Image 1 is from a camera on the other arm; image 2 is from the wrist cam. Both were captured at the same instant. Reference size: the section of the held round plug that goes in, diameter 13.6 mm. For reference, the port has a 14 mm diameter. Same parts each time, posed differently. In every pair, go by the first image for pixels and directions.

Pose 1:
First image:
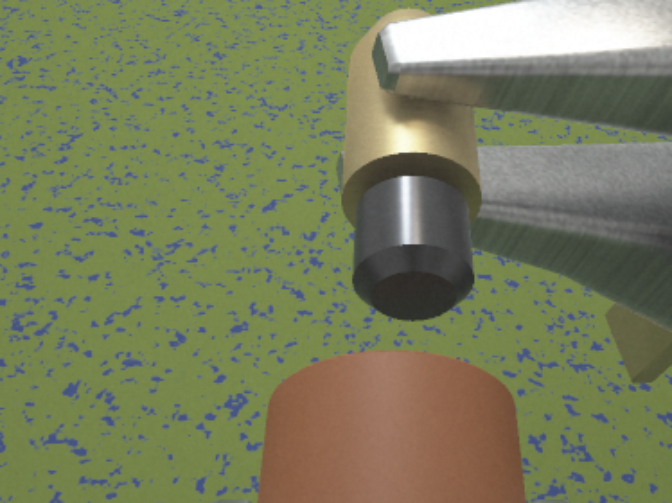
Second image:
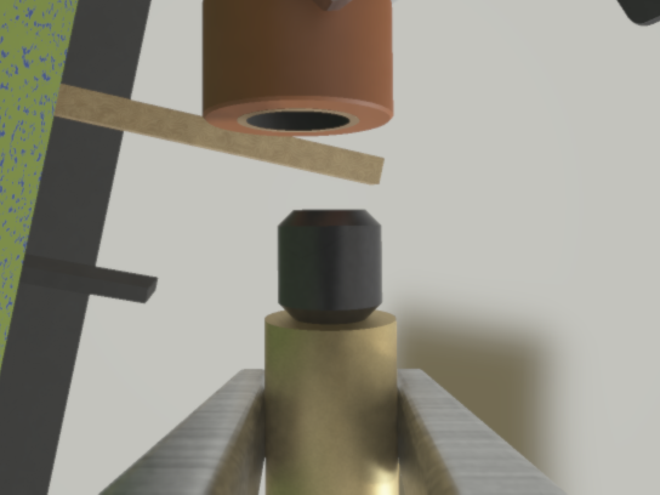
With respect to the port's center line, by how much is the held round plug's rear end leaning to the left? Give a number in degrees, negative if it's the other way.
0

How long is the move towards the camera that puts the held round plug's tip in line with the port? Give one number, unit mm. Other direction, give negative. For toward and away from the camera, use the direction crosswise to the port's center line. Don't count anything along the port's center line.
-3.5

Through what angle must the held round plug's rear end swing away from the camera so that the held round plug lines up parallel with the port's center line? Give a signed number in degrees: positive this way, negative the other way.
0
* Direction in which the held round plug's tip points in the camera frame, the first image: [0.00, 0.78, -0.63]

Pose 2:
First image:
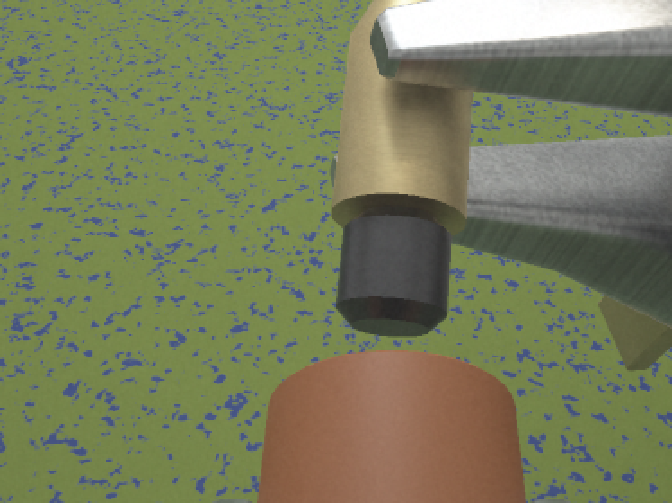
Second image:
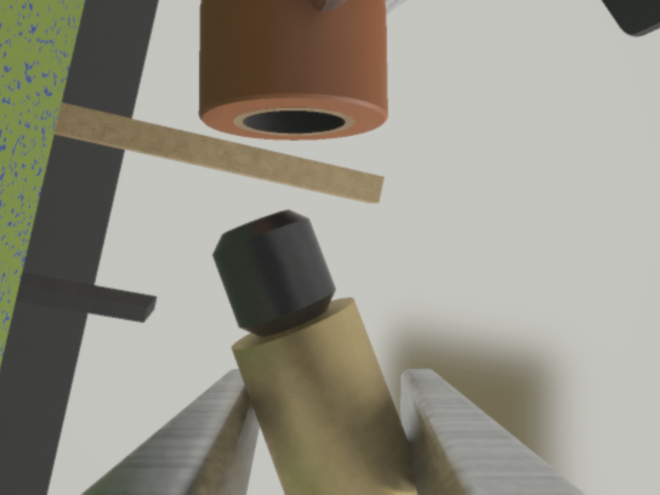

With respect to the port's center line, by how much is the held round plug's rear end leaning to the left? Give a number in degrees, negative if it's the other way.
-4

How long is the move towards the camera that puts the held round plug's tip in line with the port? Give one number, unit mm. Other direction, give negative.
+5.2

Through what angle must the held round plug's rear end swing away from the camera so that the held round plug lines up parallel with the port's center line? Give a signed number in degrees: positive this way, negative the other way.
+20
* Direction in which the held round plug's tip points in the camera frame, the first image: [-0.07, 0.94, -0.32]

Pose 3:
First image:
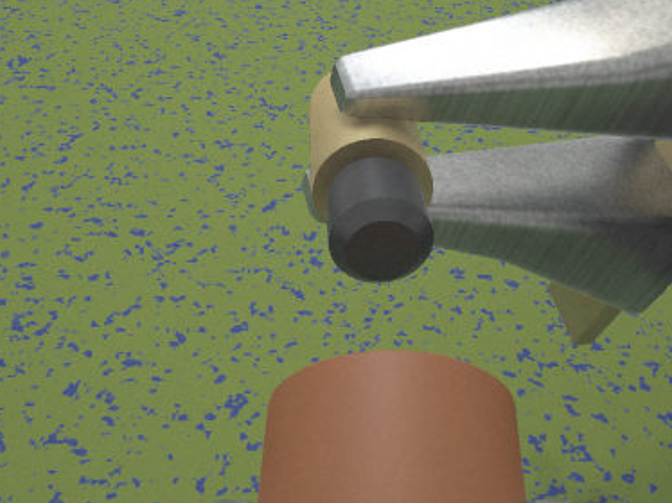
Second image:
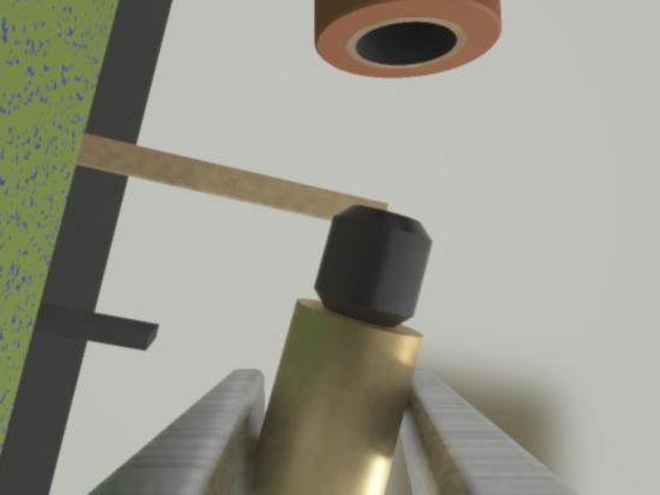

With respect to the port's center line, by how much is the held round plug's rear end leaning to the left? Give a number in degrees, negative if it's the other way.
+6

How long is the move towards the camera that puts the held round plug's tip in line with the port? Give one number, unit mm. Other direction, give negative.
+3.0

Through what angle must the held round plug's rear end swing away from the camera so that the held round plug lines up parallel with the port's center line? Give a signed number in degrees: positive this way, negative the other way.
-15
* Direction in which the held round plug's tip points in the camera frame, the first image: [0.11, 0.59, -0.80]
